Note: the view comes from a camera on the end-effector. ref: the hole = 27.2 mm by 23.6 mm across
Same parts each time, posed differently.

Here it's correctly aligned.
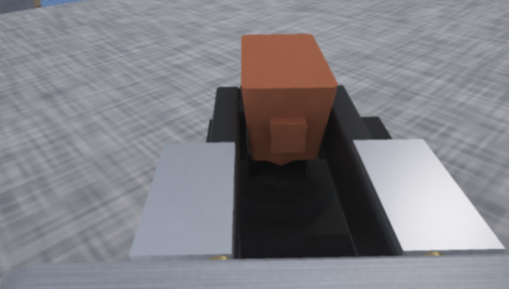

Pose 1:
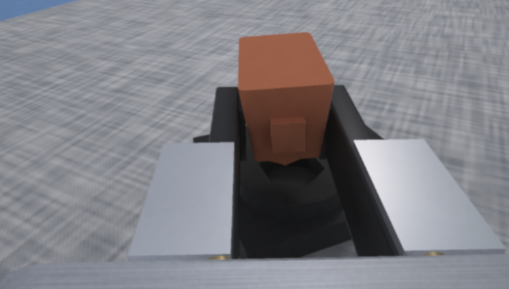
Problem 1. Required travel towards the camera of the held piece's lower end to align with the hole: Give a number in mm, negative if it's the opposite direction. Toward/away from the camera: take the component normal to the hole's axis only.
-7.9
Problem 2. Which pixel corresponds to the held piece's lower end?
(282,149)
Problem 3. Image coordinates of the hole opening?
(291,166)

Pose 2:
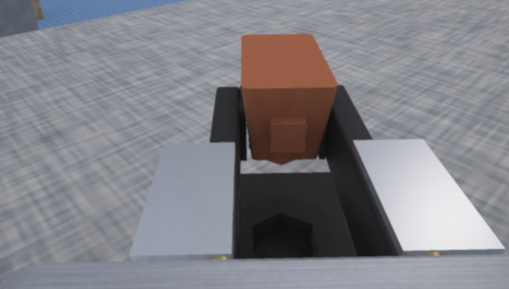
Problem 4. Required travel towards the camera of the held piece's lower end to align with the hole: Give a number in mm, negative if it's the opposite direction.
17.0
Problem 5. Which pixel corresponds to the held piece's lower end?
(279,149)
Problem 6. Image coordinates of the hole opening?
(284,238)

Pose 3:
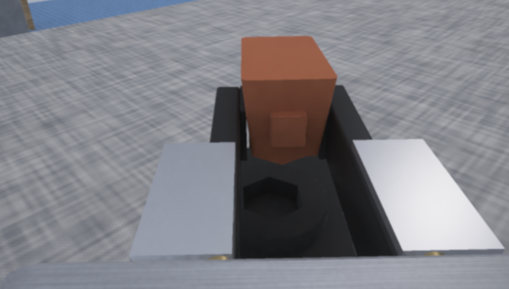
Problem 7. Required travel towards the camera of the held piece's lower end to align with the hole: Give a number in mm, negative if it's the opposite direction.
-3.3
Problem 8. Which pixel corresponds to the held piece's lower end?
(279,150)
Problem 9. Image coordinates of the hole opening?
(271,196)

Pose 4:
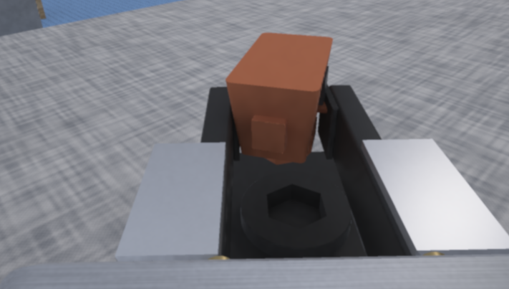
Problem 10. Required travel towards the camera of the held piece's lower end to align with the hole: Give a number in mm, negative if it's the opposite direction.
-2.9
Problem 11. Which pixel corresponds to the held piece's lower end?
(282,149)
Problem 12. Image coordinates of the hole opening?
(295,204)

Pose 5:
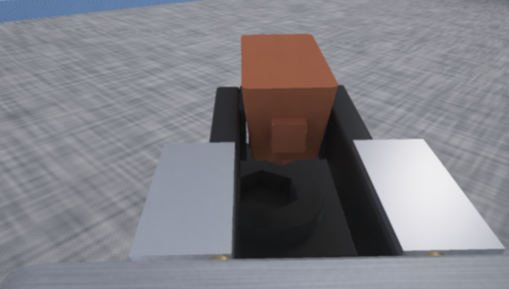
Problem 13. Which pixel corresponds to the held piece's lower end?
(279,149)
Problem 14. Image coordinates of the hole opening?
(266,189)

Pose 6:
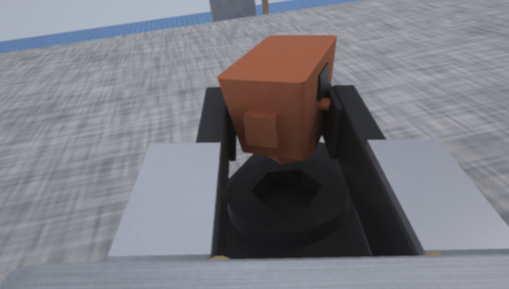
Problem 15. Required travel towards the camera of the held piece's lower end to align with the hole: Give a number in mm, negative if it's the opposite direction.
3.7
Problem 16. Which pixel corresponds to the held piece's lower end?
(289,149)
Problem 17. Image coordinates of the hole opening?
(286,188)

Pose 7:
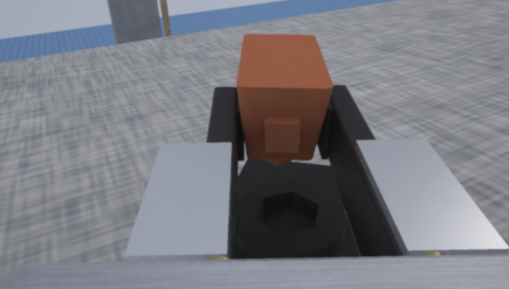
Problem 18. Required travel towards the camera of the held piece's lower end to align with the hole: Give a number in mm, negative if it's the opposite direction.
0.8
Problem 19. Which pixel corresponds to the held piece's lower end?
(277,149)
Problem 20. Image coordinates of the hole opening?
(287,211)
